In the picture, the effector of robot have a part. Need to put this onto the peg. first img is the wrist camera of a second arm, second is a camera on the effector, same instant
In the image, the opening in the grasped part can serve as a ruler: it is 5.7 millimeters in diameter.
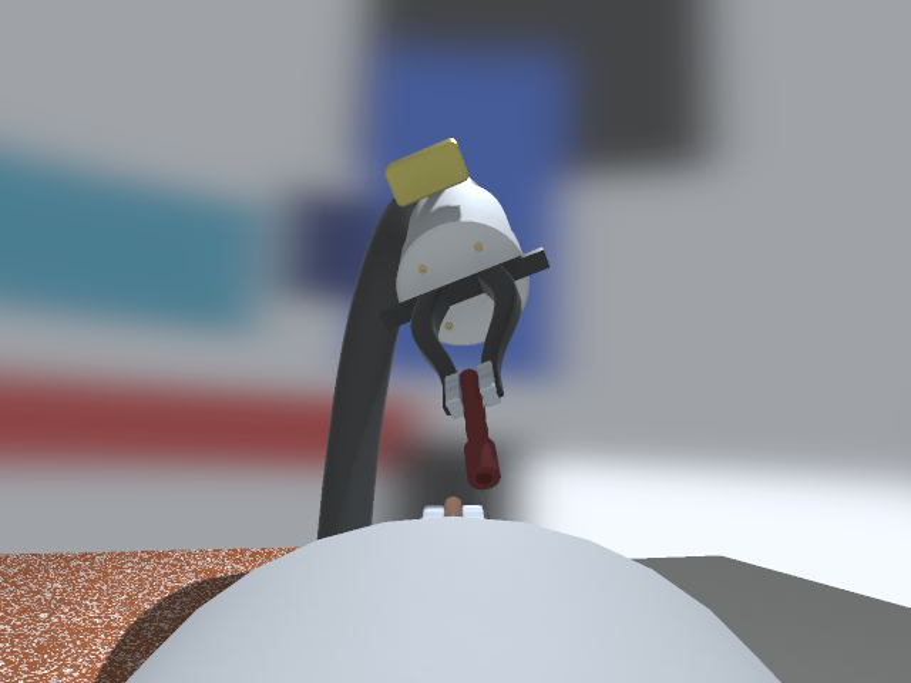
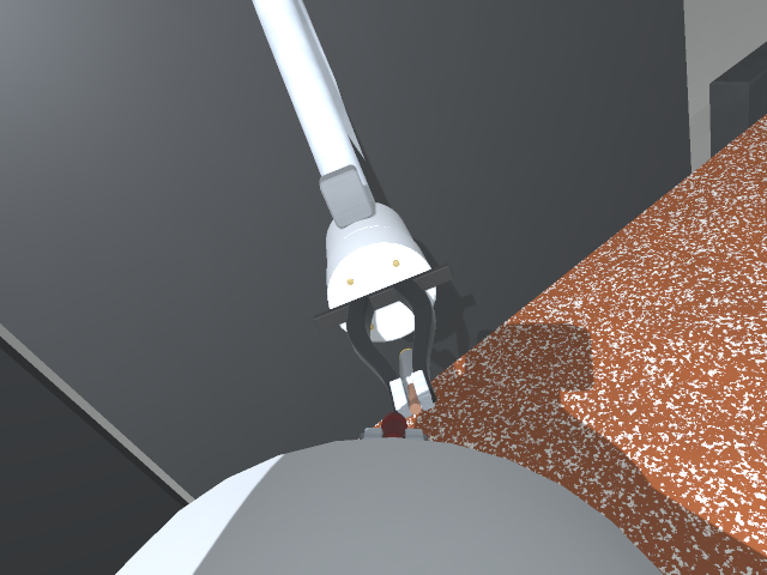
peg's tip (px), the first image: [453, 503]
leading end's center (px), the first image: [484, 478]
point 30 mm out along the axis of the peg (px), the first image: [453, 449]
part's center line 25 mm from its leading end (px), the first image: [476, 428]
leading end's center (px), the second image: [394, 424]
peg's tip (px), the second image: [415, 409]
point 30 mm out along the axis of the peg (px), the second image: [418, 430]
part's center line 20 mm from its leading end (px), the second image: [394, 430]
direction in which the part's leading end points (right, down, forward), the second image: [0.03, 0.16, 0.99]
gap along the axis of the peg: 12.4 mm
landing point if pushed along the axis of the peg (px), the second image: [394, 416]
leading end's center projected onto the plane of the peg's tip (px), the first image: [486, 502]
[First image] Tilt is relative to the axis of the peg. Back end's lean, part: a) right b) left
b
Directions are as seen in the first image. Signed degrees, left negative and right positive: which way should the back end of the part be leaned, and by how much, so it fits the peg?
+3.5°
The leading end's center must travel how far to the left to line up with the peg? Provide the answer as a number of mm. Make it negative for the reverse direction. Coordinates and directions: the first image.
10.4
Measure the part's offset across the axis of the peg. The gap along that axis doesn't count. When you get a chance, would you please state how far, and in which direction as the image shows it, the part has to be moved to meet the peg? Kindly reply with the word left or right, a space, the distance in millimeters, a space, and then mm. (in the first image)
left 10.4 mm
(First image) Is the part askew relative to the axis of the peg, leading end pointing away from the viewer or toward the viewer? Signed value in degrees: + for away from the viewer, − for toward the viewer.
10.7
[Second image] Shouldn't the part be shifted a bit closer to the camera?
Yes
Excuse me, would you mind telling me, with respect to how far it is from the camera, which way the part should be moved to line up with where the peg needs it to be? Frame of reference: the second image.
Nearer the camera
